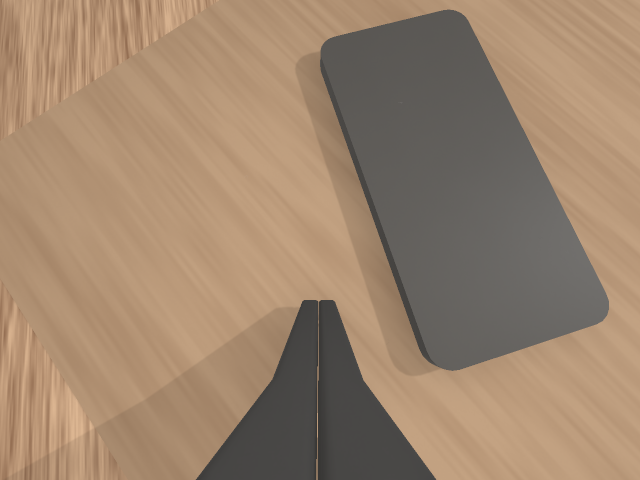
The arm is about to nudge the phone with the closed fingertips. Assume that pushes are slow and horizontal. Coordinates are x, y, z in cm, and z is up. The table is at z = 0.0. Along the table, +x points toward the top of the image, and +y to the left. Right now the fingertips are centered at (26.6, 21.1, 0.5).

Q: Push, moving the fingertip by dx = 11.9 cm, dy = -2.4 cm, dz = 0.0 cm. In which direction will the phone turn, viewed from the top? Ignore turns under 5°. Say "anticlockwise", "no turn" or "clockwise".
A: clockwise

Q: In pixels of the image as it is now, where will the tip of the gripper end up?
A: (368, 52)

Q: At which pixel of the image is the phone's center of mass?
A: (446, 169)

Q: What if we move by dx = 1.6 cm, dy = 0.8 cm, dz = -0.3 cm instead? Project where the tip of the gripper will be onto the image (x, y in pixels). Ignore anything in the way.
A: (300, 268)
